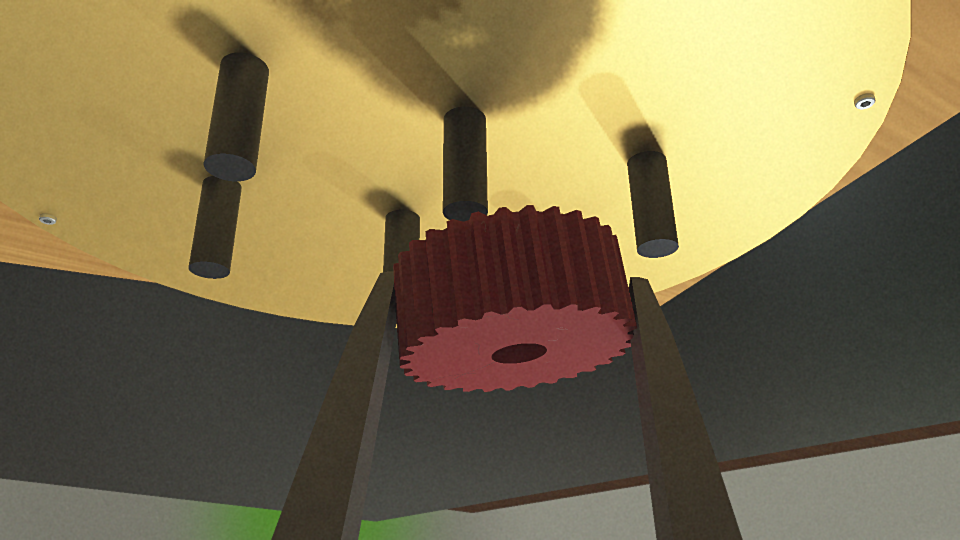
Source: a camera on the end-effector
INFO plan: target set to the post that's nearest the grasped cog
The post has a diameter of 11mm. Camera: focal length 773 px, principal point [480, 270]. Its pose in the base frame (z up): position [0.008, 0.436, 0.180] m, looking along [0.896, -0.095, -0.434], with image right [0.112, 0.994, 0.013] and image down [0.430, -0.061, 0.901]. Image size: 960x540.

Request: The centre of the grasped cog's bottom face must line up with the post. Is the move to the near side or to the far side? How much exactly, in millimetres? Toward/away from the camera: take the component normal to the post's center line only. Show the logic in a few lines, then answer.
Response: Leading end at [505, 264], post at [465, 212]
Gap along the axis ≈ 16.4 mm
Pushed straight on, it lands at [504, 202]
Its miss has a component of 9.4 px to the near side
Scale that way ≈ 2.11 px/mm
Offset = 9.4 / 2.11 = 4.5 mm
Answer: 4.5 mm to the far side
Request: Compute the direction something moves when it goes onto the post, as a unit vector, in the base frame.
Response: [0.00, 0.00, -1.00]
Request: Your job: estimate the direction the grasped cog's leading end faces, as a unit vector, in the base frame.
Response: [0.00, -0.10, -0.99]
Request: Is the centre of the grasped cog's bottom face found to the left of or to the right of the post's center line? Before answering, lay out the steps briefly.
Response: Leading end at [505, 264], post at [465, 212]
Gap along the axis ≈ 16.4 mm
Pushed straight on, it lands at [504, 202]
Its miss has a component of 38.8 px right
Scale that way ≈ 4.16 px/mm
Offset = 38.8 / 4.16 = 9.3 mm
Answer: Right
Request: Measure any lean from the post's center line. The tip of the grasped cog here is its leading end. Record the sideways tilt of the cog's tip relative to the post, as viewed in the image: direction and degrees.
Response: Left, 6°
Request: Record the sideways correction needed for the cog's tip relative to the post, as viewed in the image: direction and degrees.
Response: Right, 6°
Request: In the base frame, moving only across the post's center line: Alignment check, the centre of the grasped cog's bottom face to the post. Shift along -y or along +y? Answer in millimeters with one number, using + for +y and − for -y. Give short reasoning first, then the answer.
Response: Move right ≈ -9.3 mm, along [0.10, 1.00, 0.00]
Move to the far side ≈ 4.5 mm, along [1.00, -0.10, 0.00]
y: -9.3 × 1.0 + 4.5 × -0.1 = -9.8 mm
Answer: -9.8
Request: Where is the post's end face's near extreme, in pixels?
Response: [464, 200]
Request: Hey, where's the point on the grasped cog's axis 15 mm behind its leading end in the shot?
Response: [514, 325]
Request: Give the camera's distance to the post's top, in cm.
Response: 18.8 cm
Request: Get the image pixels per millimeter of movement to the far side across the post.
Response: 2.1
